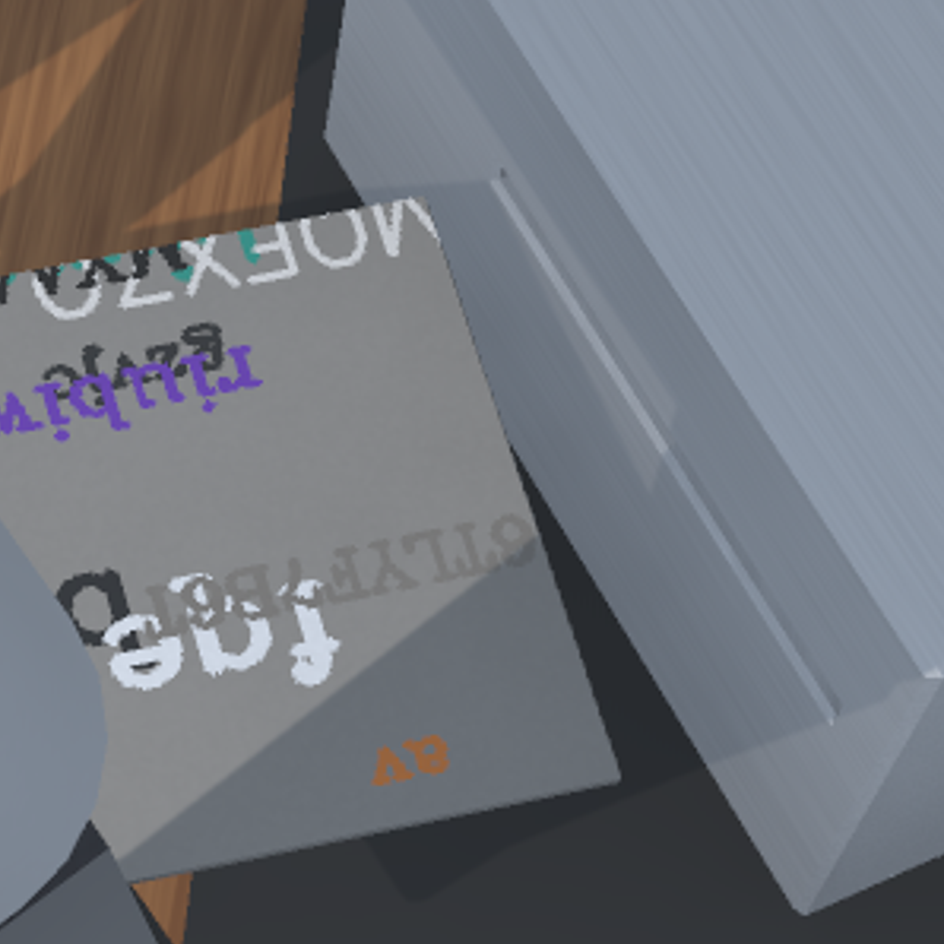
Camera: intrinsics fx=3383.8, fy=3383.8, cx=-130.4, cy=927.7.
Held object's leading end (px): (520, 479)
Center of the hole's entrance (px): (657, 431)
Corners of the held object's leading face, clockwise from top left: (431, 209), (617, 761), (615, 766), (429, 215)
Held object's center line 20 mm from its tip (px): (281, 527)
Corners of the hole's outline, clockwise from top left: (497, 163), (836, 702), (829, 716), (492, 181)
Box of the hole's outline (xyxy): [492, 163, 836, 716]
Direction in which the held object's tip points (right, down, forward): [0.97, -0.20, 0.10]
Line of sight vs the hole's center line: 67°
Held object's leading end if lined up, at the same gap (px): (516, 491)
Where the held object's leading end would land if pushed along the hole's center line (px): (662, 419)
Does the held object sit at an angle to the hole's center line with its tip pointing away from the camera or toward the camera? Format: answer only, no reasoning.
Toward
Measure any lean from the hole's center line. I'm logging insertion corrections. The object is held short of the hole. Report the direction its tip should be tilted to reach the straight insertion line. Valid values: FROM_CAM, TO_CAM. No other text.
FROM_CAM
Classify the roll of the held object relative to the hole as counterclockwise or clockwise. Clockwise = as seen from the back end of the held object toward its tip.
Clockwise
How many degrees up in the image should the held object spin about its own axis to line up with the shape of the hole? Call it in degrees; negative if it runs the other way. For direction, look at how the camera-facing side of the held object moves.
+2
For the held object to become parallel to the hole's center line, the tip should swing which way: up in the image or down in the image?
Up
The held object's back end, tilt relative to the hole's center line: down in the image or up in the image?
Up
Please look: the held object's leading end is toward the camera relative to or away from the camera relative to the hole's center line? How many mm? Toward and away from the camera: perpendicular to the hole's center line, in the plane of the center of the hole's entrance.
2 mm toward
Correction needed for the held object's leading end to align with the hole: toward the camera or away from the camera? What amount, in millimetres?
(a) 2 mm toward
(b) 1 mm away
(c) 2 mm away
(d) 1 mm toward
c
